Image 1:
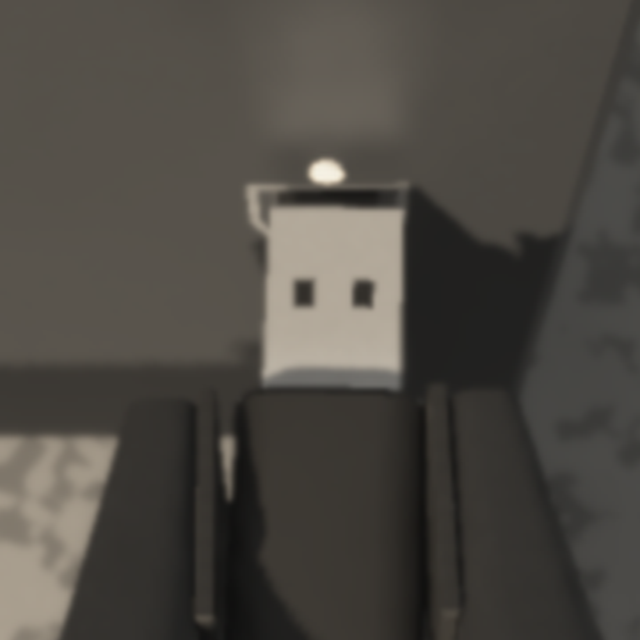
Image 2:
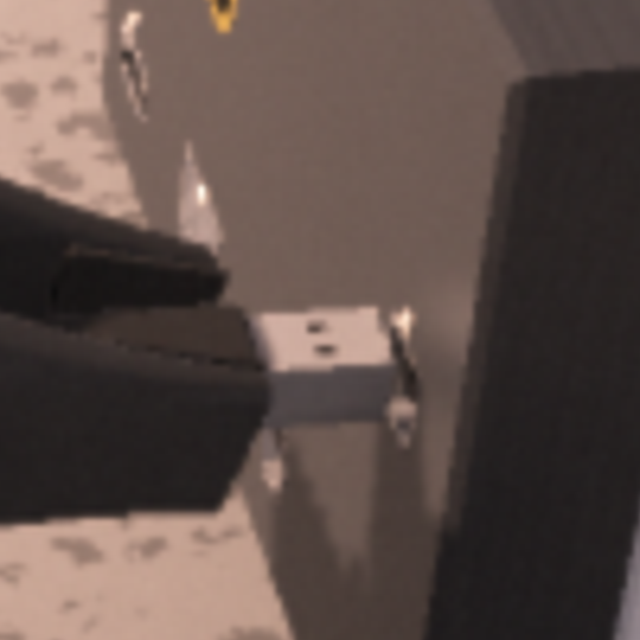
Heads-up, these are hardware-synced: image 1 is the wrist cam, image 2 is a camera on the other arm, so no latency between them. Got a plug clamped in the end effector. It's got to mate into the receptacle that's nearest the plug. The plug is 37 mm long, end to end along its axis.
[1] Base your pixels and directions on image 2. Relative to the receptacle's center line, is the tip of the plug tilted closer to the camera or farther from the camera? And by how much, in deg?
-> 1° closer

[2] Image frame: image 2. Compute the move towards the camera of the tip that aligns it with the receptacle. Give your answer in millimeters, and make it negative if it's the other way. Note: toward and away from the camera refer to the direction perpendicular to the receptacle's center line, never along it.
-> -2

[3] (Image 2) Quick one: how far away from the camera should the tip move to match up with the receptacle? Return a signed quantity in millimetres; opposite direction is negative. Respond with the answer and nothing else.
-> 2

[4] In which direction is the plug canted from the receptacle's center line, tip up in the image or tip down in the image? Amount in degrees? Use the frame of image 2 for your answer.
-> 2° down

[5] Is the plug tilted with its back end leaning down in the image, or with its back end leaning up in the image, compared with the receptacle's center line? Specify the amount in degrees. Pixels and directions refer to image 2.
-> 2° up

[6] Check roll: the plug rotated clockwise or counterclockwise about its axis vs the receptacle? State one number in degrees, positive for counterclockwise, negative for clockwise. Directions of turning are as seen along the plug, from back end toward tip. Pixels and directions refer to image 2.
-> 0

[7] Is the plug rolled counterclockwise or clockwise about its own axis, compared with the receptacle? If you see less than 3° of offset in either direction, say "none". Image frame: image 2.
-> none
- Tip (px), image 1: (336, 229)
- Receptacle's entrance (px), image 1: (327, 214)
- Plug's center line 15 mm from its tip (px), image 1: (329, 460)
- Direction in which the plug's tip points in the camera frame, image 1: [0.03, -0.97, 0.23]
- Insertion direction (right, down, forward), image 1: [0.01, -0.98, 0.21]
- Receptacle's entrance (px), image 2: (400, 385)
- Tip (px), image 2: (381, 368)
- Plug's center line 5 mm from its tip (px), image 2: (324, 372)
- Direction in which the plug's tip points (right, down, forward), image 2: [1.00, -0.07, 0.03]
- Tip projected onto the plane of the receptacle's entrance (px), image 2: (405, 366)
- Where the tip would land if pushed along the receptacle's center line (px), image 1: (336, 197)

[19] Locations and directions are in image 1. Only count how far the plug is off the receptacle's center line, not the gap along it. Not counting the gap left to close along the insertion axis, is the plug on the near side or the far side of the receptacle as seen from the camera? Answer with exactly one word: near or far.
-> near

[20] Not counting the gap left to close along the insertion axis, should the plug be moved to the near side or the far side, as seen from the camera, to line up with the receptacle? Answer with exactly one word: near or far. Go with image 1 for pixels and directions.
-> far
